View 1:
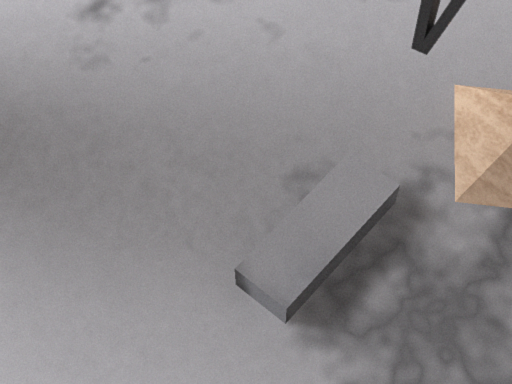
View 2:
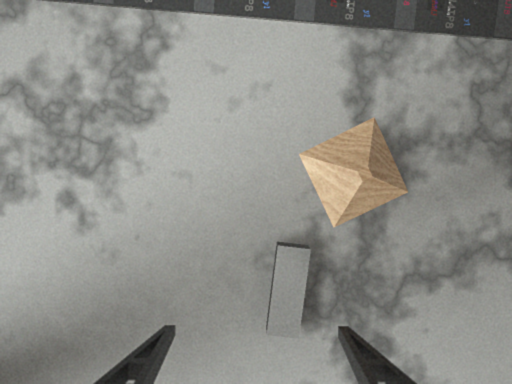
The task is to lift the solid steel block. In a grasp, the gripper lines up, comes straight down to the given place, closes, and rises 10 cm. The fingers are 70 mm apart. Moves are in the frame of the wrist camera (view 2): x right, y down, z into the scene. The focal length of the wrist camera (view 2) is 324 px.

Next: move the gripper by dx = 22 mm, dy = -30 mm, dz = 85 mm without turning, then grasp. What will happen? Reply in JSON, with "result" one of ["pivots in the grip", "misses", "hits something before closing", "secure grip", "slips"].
{"result": "misses"}

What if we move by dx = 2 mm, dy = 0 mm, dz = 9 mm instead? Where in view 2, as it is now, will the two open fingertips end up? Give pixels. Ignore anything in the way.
(185, 321) and (337, 322)

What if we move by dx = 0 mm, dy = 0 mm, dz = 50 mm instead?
(196, 293) and (316, 294)

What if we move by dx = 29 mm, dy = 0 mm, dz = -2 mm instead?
(242, 332) and (407, 333)
